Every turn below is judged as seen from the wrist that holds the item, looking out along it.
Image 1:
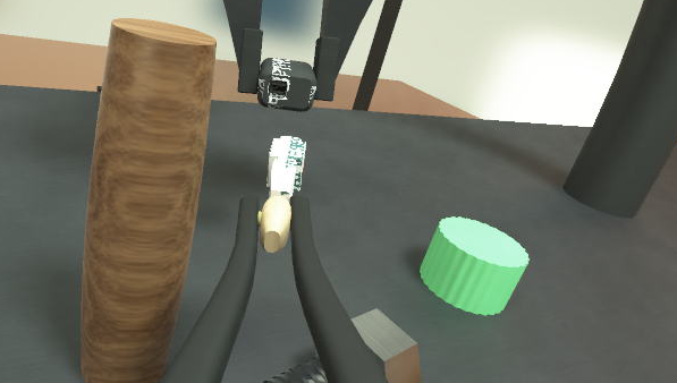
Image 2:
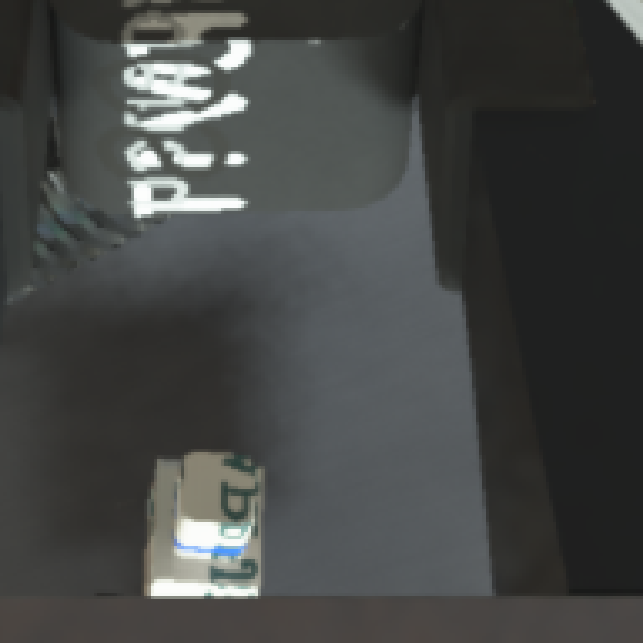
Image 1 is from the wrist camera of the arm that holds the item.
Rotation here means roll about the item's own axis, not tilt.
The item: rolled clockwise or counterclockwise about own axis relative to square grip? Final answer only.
clockwise
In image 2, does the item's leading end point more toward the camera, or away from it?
toward
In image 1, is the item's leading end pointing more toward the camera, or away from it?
away
